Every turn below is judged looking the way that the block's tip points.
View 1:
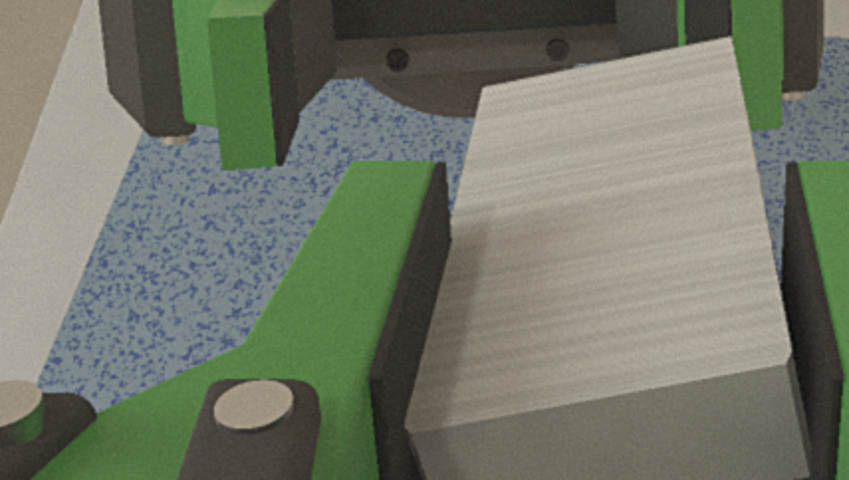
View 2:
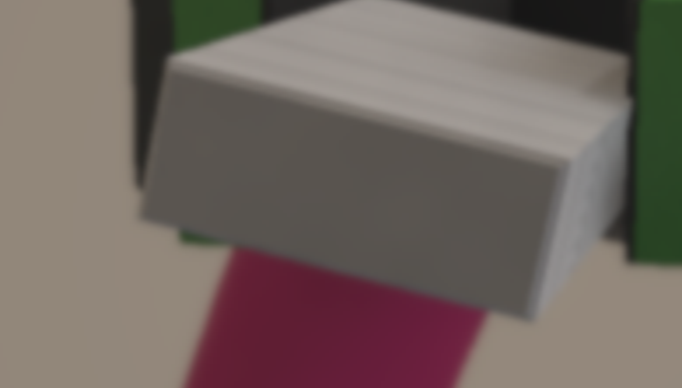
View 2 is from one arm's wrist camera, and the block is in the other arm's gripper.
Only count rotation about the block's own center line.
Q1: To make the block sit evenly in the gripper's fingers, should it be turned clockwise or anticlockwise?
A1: clockwise

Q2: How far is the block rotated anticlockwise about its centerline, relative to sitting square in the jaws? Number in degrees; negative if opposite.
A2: 12.2
